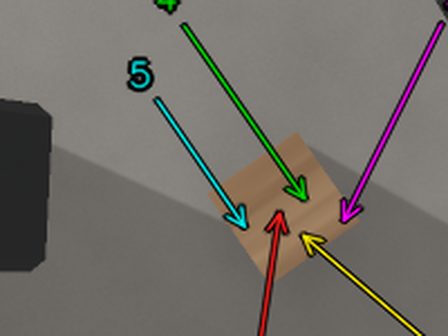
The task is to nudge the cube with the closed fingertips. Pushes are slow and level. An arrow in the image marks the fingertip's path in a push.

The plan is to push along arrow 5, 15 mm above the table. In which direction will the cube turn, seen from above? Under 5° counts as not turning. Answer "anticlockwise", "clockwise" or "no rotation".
anticlockwise
